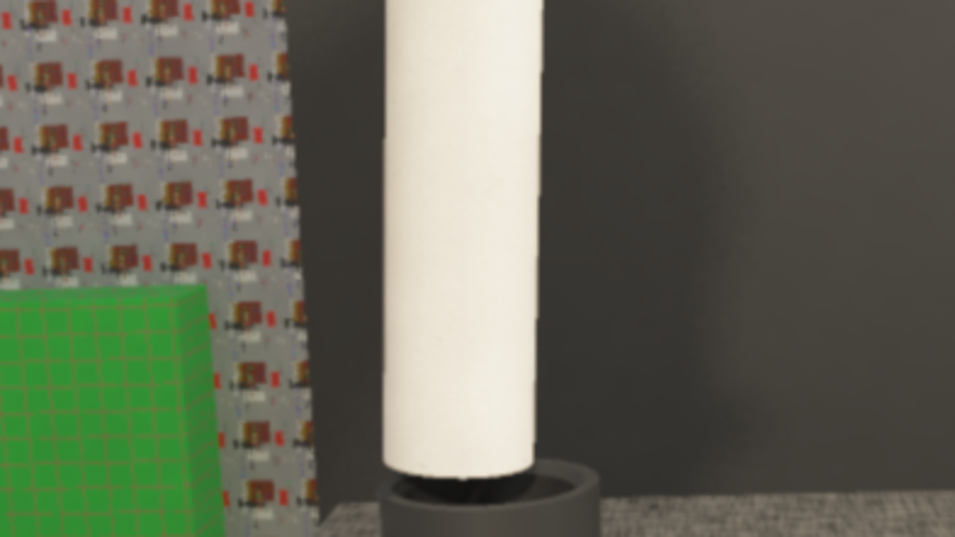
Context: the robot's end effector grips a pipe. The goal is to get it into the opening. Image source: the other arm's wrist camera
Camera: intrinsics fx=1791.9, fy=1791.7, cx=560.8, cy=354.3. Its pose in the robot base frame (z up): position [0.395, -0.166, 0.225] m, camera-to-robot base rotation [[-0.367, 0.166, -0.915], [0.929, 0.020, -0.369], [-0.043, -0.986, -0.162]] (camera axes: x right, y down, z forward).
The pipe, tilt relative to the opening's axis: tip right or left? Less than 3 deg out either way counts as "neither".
left
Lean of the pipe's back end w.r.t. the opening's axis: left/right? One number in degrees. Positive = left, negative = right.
-4
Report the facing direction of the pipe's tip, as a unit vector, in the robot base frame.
[0.02, -0.06, -1.00]
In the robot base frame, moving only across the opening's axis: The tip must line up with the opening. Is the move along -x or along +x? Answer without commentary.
+x
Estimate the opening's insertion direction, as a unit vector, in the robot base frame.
[0.00, 0.00, -1.00]
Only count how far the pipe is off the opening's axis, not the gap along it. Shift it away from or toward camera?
Toward
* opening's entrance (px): (488,482)
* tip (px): (458,459)
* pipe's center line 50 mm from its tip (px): (462,141)
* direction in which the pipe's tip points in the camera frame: [-0.02, 0.99, 0.17]
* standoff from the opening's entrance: 3 mm
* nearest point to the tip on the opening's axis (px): (487,465)
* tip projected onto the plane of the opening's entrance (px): (459,476)
